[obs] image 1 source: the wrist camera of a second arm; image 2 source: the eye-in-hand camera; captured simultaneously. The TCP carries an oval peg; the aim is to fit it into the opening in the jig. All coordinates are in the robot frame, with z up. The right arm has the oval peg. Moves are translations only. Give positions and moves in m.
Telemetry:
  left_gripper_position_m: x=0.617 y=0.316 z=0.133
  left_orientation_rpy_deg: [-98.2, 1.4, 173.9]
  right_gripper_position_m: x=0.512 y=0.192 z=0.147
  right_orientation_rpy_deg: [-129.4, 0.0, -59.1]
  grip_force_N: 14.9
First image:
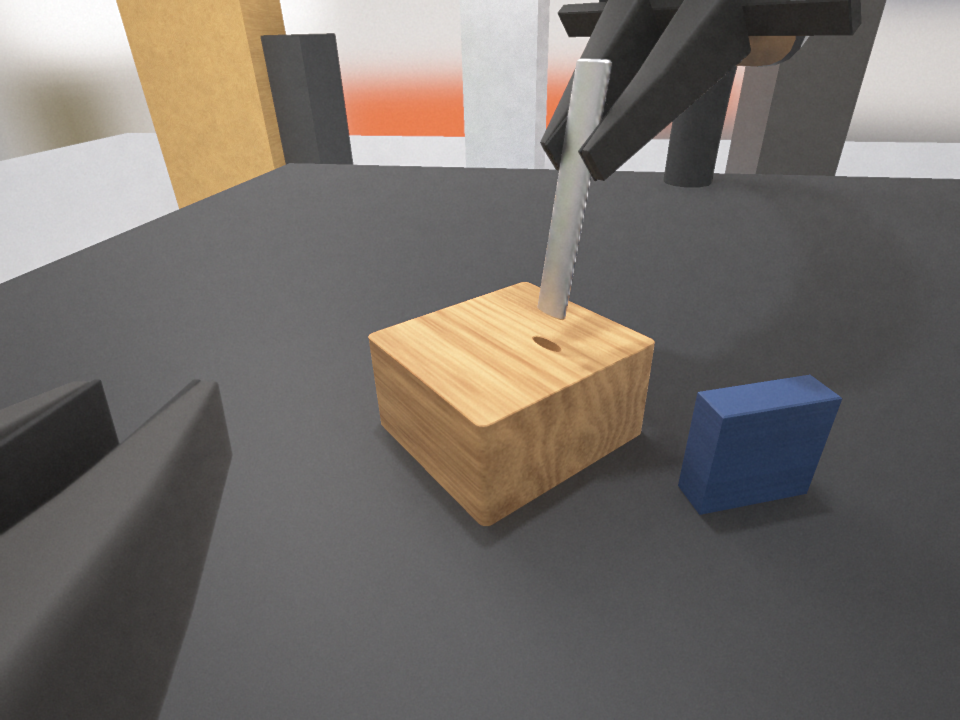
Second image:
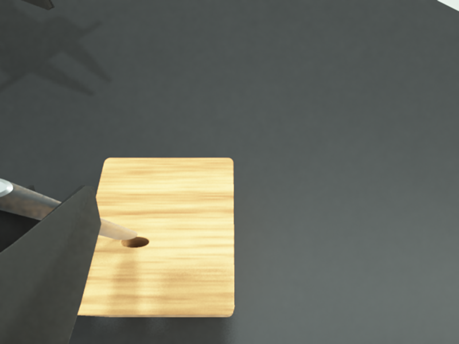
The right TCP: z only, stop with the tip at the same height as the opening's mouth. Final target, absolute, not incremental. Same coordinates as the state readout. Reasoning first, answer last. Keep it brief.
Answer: Now at x=0.512 y=0.192 z=0.147
Move by x=0.000 y=0.000 z=-0.015
x: 0.512 + 0.000 = 0.512
y: 0.192 + 0.000 = 0.192
z: 0.147 - 0.015 = 0.132
So: x=0.512 y=0.192 z=0.132
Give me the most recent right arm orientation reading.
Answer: [-129.4, 0.0, -59.1]
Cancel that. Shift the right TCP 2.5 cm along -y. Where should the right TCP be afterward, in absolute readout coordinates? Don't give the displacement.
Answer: x=0.512 y=0.167 z=0.147
